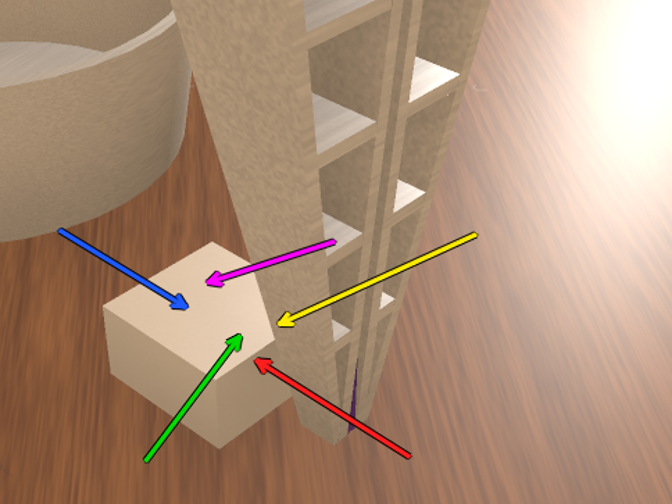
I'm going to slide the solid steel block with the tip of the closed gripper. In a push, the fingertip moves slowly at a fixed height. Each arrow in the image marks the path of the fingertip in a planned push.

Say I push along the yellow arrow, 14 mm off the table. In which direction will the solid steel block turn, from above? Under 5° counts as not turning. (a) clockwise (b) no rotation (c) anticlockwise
a
